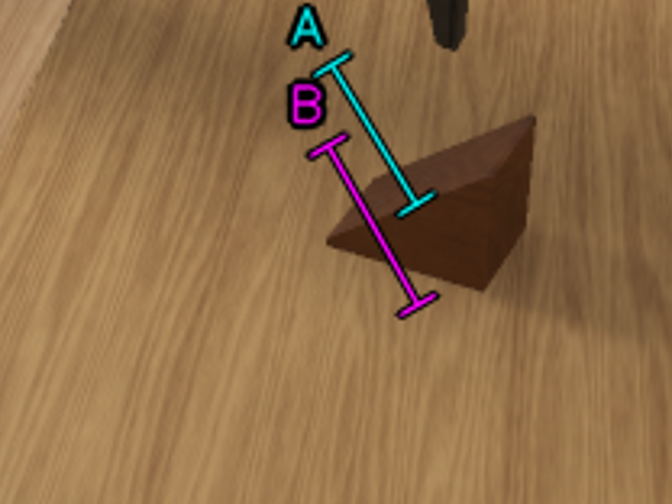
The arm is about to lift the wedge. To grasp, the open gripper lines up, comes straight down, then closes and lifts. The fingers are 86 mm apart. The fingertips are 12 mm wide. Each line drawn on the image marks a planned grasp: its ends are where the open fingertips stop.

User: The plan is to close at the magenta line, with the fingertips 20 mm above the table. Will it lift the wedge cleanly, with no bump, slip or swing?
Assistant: No
